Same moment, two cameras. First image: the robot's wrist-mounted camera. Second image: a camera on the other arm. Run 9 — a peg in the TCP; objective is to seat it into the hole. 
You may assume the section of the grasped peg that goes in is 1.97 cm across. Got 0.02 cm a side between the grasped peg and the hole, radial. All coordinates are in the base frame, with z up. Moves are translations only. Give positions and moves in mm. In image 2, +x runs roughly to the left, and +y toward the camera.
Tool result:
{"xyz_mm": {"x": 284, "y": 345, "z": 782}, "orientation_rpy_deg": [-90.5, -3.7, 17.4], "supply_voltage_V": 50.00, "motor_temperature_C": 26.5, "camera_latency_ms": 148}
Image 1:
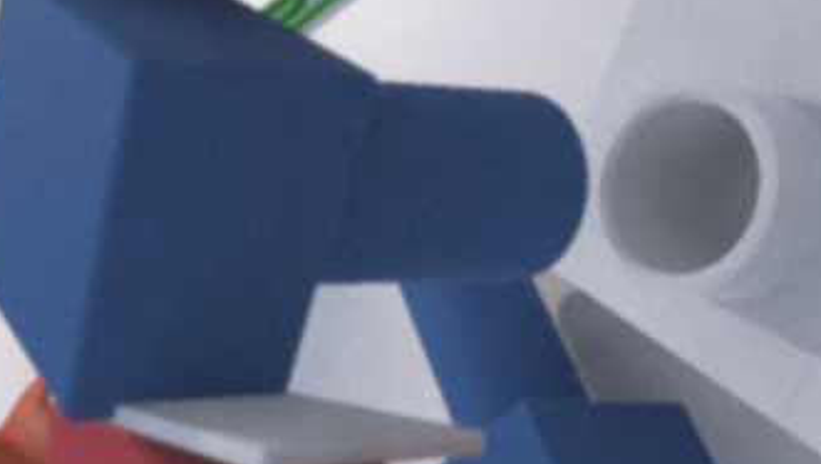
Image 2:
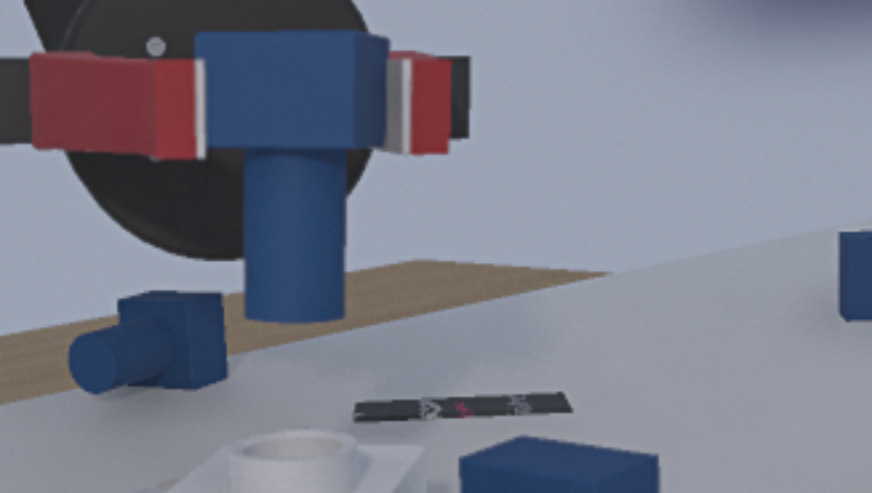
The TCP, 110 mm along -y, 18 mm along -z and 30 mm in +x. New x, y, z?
{"x": 314, "y": 235, "z": 764}

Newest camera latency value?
148 ms
